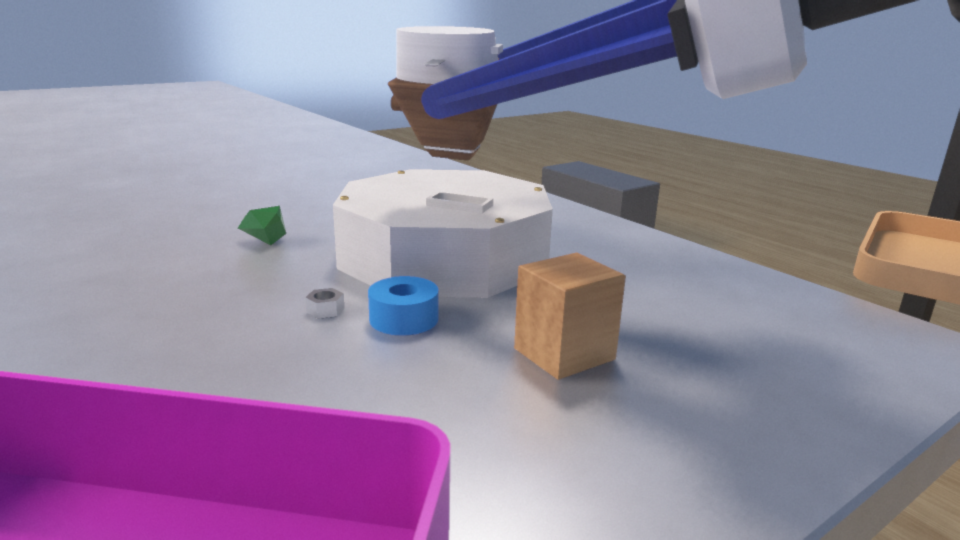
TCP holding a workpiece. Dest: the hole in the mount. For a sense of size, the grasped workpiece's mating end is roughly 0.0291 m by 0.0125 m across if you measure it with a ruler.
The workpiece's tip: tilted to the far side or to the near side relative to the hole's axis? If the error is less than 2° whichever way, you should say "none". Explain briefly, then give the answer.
If it were straight, the workpiece would be seen about 78° from end-on
It's seen about 68° from end-on
Its top leans 78 - 68 = 10° to the near side, so its tip points to the far side
So: far side
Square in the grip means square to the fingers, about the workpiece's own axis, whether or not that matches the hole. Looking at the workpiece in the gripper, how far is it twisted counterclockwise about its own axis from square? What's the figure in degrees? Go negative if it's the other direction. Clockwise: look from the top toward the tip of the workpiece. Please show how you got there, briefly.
Across its tip, its midline runs from [434, 153] to [472, 157]
Square in the fingers, that would run from [434, 153] to [472, 157]
So it's rolled about 0°
So: 0
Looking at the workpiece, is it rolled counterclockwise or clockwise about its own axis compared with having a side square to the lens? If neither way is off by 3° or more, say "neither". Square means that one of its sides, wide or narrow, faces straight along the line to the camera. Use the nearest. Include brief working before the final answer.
Across its tip, its midline runs from [434, 153] to [472, 157]
Square to the camera, that would run from [432, 156] to [473, 153]
So it's rolled about 25° clockwise
So: clockwise
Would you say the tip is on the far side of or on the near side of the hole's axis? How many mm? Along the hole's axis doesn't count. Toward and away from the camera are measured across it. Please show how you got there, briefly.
Tip at [452, 155], hole at [459, 198]
Gap along the axis ≈ 23.0 mm
Pushed straight in, it lands at [452, 196]
Its miss has a component of 1.5 px to the far side
Scale that way ≈ 0.5 px/mm
Offset = 1.5 / 0.5 = 3.0 mm
So: 3.0 mm to the far side
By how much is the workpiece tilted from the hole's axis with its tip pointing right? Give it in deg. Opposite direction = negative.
4
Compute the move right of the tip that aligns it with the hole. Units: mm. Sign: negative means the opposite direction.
4.1
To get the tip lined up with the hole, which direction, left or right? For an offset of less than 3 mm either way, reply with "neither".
right
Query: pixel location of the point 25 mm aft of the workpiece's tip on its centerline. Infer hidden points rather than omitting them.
[449, 110]
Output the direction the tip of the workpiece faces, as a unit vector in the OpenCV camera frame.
[0.06, 0.85, 0.52]
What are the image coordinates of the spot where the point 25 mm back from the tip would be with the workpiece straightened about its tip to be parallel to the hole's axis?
[453, 108]
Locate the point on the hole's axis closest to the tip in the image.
[460, 156]
